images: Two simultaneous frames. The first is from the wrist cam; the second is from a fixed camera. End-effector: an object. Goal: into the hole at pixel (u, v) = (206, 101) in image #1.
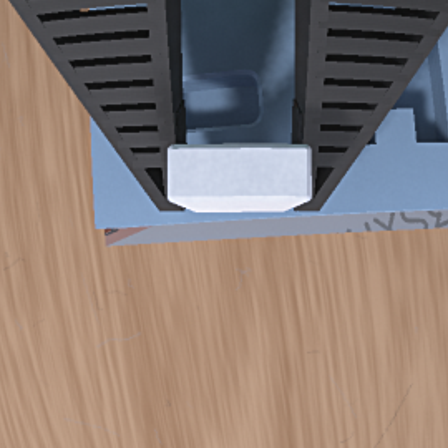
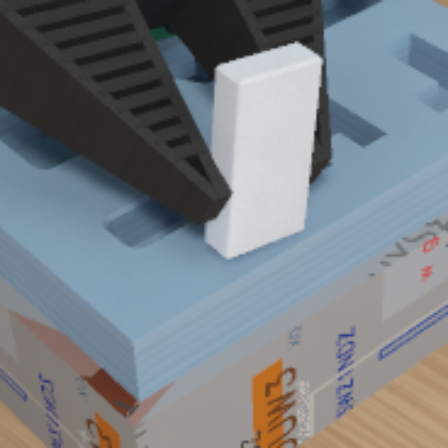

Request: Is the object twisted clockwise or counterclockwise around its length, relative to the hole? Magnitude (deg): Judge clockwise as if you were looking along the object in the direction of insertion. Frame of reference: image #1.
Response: clockwise, 3.1 degrees

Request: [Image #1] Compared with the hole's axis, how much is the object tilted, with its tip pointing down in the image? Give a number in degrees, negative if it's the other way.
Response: 0.6

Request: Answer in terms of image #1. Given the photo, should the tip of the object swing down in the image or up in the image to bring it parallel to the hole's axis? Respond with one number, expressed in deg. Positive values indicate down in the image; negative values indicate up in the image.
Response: -0.6

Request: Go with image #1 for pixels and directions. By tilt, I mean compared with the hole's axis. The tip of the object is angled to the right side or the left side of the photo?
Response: It is angled to the left side.

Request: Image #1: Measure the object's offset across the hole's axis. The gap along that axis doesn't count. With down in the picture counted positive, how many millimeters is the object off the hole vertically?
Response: 19.2 mm

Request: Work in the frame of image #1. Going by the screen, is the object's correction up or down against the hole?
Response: The correction is up on the screen.

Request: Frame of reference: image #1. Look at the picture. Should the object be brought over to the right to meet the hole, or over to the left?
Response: left
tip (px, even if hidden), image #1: (239, 193)
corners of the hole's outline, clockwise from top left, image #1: (154, 83), (256, 72), (260, 122), (156, 132)
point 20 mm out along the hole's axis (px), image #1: (182, 74)
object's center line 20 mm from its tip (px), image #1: (239, 184)
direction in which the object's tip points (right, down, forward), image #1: [0.02, -0.06, 1.00]
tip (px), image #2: (254, 236)
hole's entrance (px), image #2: (164, 210)
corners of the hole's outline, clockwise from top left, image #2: (102, 221), (191, 174), (226, 199), (136, 248)
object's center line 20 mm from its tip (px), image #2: (262, 144)
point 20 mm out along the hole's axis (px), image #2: (157, 125)
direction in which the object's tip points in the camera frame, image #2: [-0.10, 0.84, 0.54]
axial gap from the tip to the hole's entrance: 0.0022 m
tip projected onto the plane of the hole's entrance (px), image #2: (255, 245)
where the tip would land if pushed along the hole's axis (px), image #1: (240, 194)

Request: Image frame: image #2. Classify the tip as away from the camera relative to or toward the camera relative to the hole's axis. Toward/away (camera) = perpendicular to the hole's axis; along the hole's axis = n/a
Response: toward

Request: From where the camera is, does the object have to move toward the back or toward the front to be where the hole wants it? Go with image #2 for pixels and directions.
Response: back
